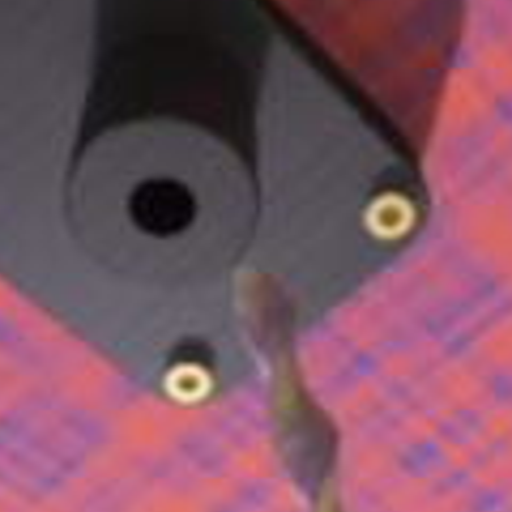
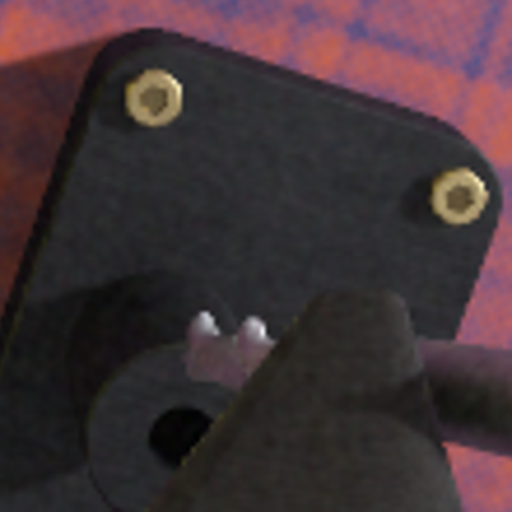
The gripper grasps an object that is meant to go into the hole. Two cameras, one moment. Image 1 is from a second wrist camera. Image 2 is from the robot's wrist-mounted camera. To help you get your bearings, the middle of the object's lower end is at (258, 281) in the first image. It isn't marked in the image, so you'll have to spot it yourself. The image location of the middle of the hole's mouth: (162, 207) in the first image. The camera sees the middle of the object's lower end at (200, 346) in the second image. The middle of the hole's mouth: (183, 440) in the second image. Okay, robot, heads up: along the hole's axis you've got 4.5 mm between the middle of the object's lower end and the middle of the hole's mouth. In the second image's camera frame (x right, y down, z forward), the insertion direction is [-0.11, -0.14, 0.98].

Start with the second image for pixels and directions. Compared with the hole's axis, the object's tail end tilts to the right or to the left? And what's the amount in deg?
12° right
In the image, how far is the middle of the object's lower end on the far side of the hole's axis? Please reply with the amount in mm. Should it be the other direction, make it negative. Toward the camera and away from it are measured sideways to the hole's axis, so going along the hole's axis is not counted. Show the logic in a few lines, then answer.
The second image: leading end at (200, 346), hole at (183, 440)
The first image: leading end at (258, 281), hole at (162, 207)
Let g be the gap along the axis, d the offset away from the second image's camera, and s the offset to the right in the second image
s ≈ 4.3 mm
In the second image it looks -7.0 mm out along the axis: 0.38 g + 0.92 d - 0.03 s = -7.0
In the first image it looks 5.8 mm out along the axis: 0.46 g + 0.01 d + 0.89 s = 5.8
Solving: g = 4.5 mm, d = -9.3 mm
So: -9.3
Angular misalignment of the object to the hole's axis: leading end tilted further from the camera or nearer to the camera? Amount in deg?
13° further
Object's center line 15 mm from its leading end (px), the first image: (294, 402)
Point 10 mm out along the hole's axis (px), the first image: (157, 260)
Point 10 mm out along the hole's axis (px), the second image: (198, 484)
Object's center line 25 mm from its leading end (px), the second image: (287, 362)
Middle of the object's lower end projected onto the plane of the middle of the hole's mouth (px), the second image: (193, 330)
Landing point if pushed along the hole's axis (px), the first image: (258, 258)
